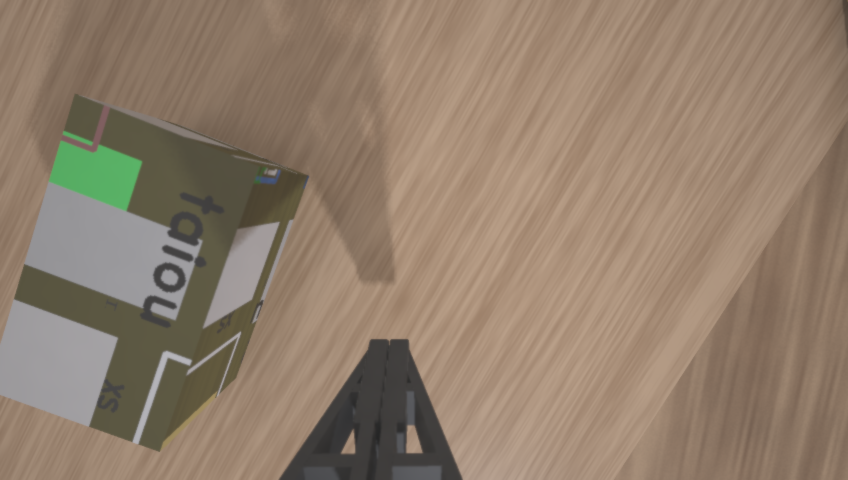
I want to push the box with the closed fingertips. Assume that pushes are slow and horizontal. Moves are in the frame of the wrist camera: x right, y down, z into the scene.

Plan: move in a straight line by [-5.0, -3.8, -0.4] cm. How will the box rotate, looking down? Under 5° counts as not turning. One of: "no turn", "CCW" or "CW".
CCW

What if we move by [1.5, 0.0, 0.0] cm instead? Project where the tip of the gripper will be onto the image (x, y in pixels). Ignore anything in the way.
[438, 355]

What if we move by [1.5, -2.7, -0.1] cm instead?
[440, 265]

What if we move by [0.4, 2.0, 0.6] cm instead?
[404, 412]

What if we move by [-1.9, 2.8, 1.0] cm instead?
[334, 432]

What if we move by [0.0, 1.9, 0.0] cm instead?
[390, 417]
